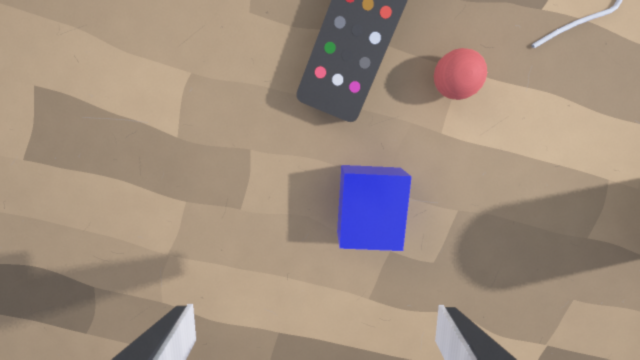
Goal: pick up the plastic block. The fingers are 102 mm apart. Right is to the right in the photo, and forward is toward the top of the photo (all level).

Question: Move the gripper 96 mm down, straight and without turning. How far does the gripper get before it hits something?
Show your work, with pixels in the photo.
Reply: Path of the gripper's tip: (316, 322) to (316, 234)
Height above the table: 118 mm to 22 mm
After 88 mm, a finger hits the plastic block at (392, 227).
Answer: About 88 mm

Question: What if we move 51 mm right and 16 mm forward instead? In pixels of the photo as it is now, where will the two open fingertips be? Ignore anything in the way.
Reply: (316, 285) and (563, 287)

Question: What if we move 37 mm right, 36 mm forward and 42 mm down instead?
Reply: (289, 209) and (484, 210)

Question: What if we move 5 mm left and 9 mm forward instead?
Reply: (180, 302) and (426, 303)

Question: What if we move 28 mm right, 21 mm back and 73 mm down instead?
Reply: (280, 278) and (437, 279)
